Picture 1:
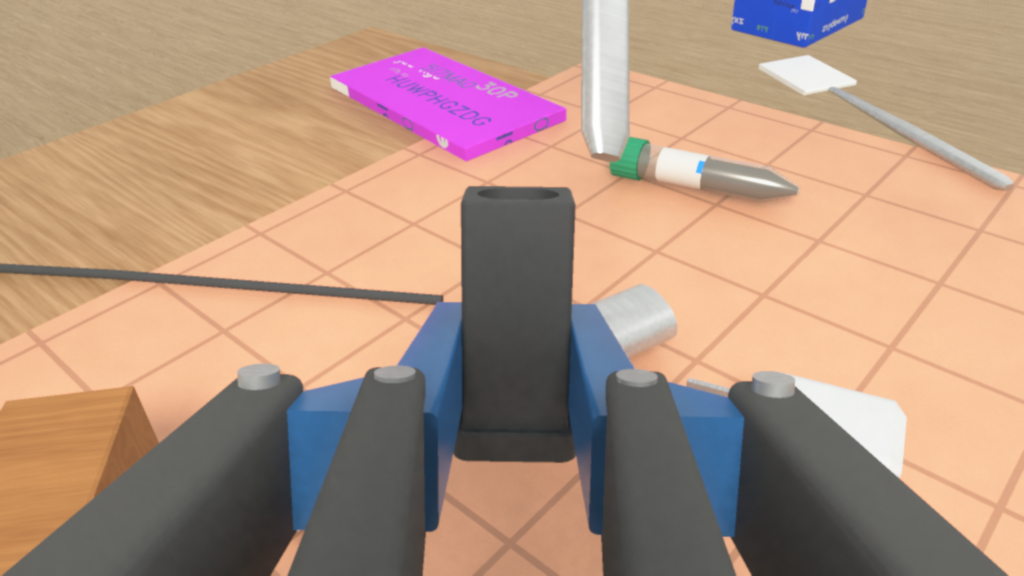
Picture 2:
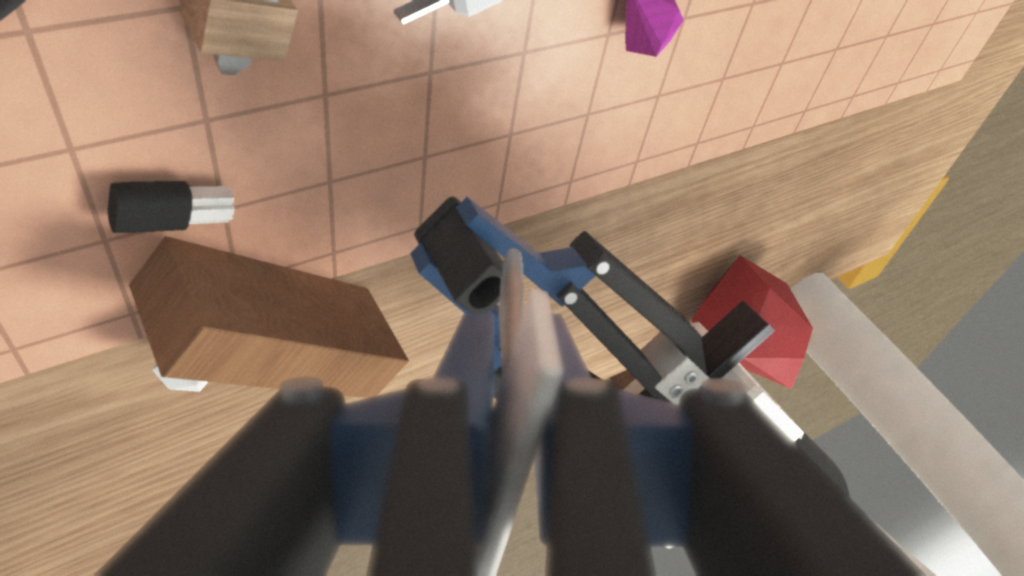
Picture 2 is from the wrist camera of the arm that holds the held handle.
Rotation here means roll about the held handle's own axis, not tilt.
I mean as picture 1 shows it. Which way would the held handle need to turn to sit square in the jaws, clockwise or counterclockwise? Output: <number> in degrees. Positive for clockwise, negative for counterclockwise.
16.6
